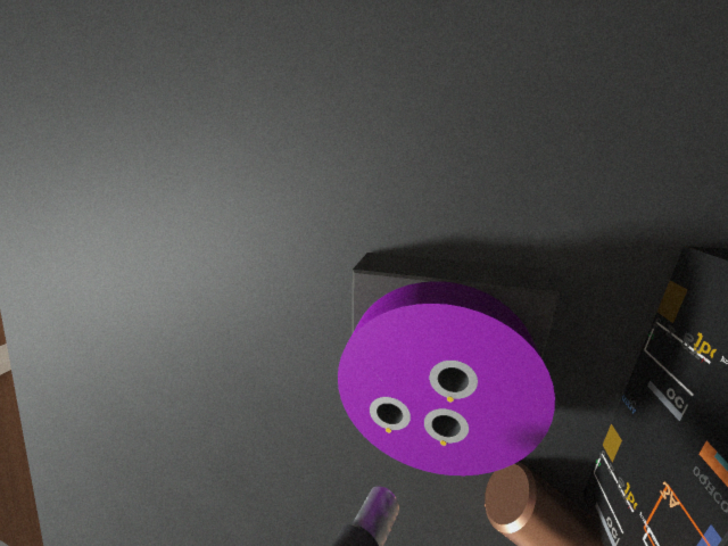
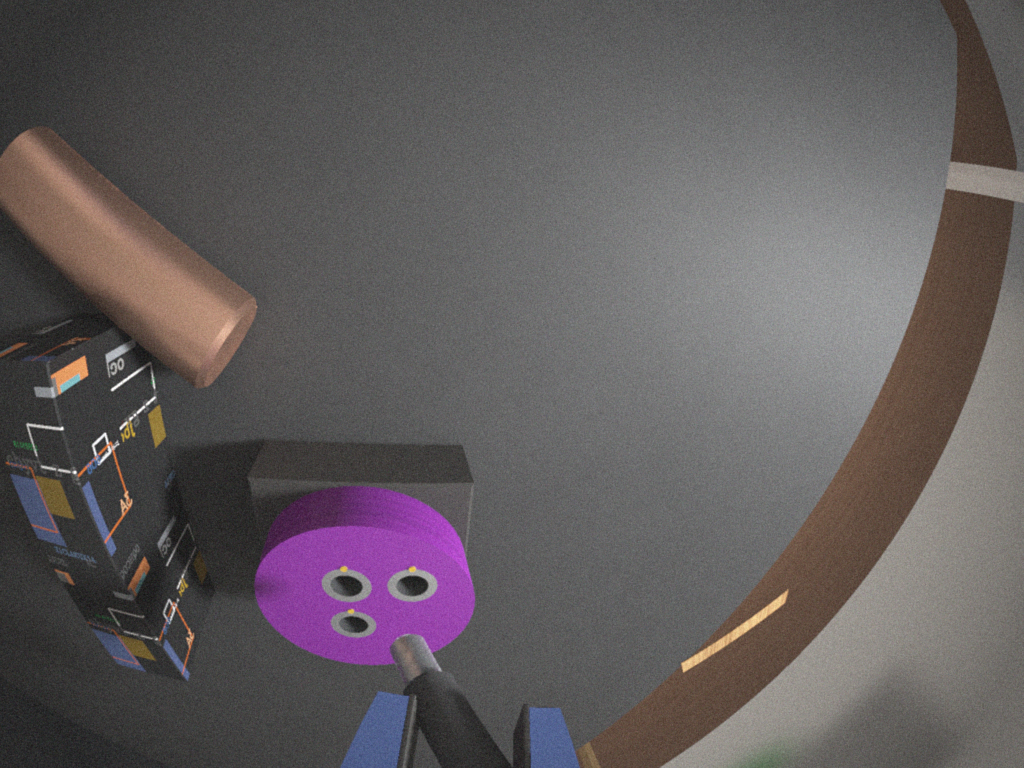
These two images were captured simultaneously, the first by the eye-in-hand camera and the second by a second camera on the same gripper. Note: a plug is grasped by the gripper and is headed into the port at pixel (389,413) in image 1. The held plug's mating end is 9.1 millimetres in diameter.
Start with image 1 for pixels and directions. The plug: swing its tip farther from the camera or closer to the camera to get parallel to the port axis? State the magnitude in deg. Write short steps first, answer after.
If it were straight, the plug would be seen about 57° from end-on
It's seen about 60° from end-on
Its rear end leans 60 - 57 = 3° farther from the camera, so its tip points closer to the camera
Final answer: 3° farther
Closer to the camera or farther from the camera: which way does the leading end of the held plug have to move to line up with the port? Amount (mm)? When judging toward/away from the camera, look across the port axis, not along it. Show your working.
Image 1: tip at [387, 496], port at [389, 413]
Image 2: tip at [404, 641], port at [412, 586]
Let g be the gap along the axis, d the offset away from image 1's camera, and s the offset to the right in image 1
s ≈ 4.3 mm
In image 1 it looks 21.2 mm out along the axis: 0.72 g + 0.7 d - 0.02 s = 21.2
In image 2 it looks 14.1 mm out along the axis: 0.75 g - 0.66 d - 0.1 s = 14.1
Solving: g = 24.2 mm, d = 5.5 mm
Final answer: 5.5 mm closer
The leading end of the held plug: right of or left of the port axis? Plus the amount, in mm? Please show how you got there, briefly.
Tip at [387, 496], port at [389, 413]
Gap along the axis ≈ 24.3 mm
Pushed straight in, it lands at [399, 428]
Its miss has a component of 12.3 px right
Scale that way ≈ 2.83 px/mm
Offset = 12.3 / 2.83 = 4.3 mm
Final answer: 4.3 mm right
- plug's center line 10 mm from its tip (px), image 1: [369, 530]
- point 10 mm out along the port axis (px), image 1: [384, 436]
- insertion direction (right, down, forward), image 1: [0.25, -0.33, 0.91]
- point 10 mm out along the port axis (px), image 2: [415, 611]
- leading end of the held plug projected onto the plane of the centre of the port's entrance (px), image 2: [399, 573]
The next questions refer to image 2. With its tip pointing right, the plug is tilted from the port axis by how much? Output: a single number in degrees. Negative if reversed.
-17
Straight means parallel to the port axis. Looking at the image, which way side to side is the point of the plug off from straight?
Left
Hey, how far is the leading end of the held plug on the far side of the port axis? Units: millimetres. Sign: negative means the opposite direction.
-6.0
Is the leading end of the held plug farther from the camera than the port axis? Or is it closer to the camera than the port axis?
closer
